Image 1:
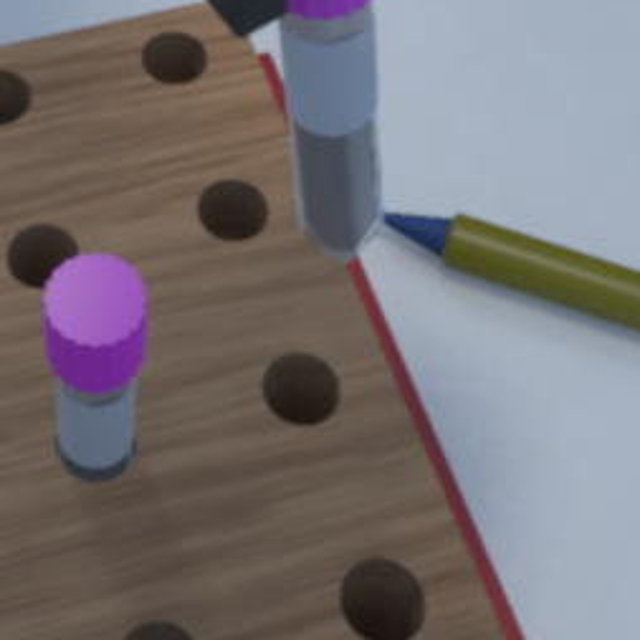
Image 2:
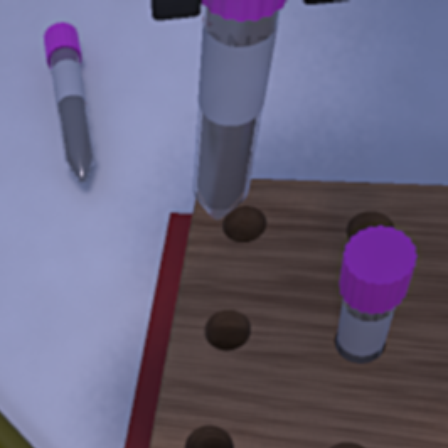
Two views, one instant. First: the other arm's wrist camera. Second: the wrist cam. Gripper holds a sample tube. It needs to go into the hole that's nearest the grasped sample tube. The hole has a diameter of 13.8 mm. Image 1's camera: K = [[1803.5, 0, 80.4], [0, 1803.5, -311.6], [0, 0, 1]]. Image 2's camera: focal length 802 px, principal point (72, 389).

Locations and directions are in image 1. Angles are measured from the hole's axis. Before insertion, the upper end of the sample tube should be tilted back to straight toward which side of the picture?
Right

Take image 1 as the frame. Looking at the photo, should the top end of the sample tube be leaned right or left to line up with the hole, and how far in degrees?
Right, 7°

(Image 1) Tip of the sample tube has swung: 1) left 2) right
2

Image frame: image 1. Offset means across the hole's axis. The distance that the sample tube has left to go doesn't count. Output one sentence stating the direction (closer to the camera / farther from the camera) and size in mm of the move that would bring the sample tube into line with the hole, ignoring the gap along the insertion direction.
Move it 5 mm farther from the camera.

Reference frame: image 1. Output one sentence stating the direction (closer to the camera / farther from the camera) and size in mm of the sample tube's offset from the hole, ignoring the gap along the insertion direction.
The sample tube is 5 mm closer to the camera.

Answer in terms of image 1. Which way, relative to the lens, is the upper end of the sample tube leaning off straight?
Toward the lens

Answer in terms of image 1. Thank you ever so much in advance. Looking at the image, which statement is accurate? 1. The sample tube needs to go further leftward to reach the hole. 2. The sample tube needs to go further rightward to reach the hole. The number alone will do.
1

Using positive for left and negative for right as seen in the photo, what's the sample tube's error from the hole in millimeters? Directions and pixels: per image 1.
-4 mm
